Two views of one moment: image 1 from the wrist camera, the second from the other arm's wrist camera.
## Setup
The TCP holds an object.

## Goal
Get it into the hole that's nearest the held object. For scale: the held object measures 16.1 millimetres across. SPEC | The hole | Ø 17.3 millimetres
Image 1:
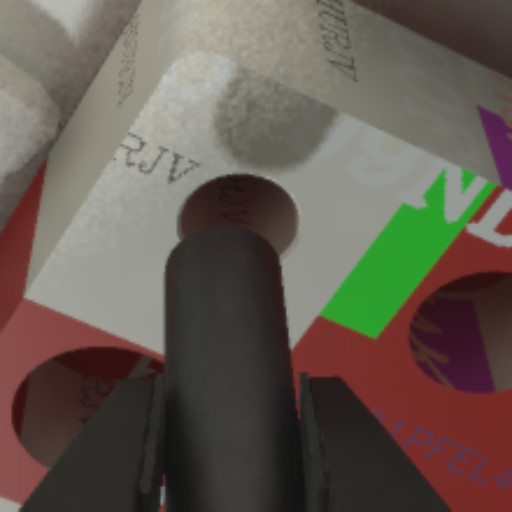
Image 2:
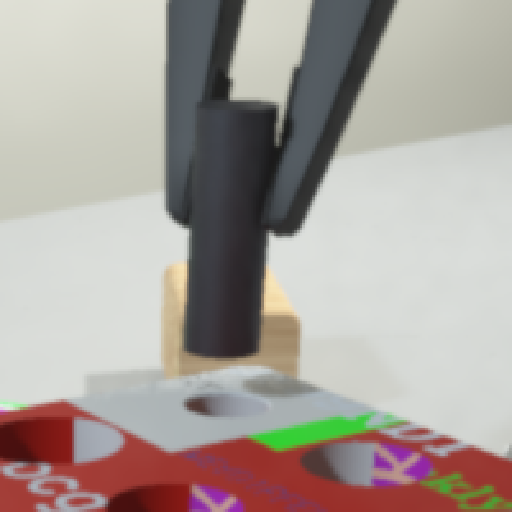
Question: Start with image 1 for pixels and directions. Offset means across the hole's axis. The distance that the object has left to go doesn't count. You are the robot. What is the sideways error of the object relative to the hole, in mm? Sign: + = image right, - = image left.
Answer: -3 mm

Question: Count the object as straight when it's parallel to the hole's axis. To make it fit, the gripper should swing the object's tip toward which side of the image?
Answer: Right

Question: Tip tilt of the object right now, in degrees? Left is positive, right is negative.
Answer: +2°

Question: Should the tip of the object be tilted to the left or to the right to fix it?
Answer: The tip should be tilted to the right.

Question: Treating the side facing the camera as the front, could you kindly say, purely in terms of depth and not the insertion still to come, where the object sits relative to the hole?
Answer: In front of it

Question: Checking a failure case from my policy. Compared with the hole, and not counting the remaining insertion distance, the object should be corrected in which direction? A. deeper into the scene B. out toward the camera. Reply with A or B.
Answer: A

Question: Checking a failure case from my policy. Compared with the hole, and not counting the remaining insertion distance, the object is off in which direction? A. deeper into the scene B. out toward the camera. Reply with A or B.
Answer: B
